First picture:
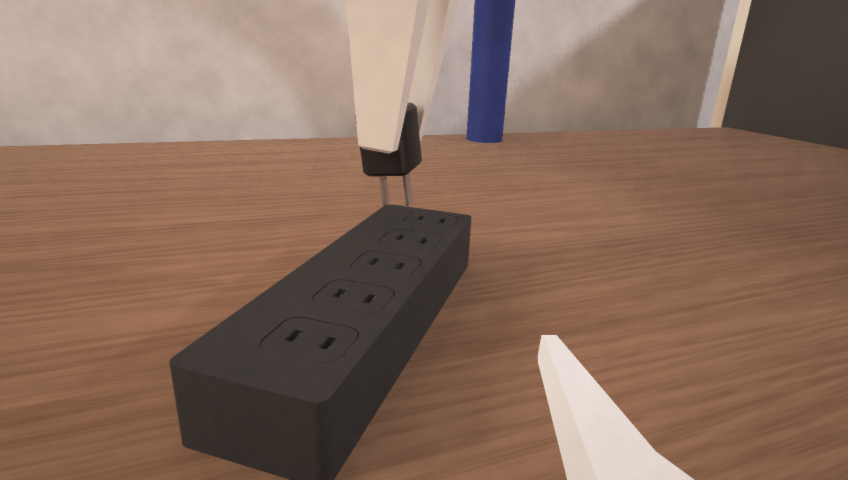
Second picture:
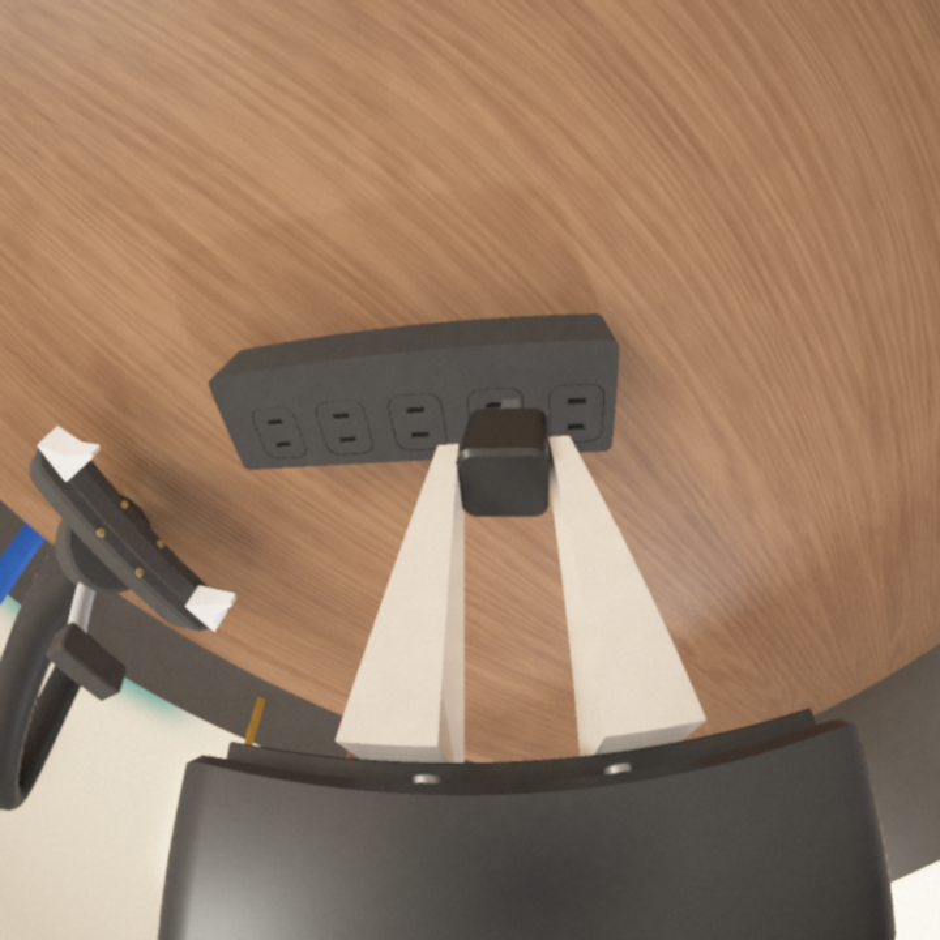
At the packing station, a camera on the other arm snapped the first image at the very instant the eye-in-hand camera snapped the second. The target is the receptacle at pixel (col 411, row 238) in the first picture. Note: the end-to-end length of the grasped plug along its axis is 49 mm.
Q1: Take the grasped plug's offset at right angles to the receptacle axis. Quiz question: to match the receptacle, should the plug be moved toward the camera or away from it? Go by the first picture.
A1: Toward it
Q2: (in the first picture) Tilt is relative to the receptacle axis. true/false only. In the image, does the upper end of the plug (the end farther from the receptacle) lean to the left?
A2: true
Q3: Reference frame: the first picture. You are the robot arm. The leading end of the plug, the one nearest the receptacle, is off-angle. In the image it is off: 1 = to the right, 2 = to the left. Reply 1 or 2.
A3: 1
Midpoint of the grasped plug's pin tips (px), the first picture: [397, 204]
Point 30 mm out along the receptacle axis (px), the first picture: [413, 181]
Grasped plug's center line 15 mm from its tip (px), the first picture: [394, 175]
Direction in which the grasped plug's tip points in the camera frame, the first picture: [0.10, 0.92, 0.38]
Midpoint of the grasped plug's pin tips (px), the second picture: [511, 415]
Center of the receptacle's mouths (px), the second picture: [496, 418]
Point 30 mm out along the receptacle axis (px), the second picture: [496, 461]
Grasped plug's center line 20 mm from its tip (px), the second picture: [508, 440]
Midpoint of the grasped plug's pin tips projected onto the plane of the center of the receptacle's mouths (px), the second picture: [510, 396]
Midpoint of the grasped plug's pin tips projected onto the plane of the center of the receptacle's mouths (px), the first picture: [397, 231]
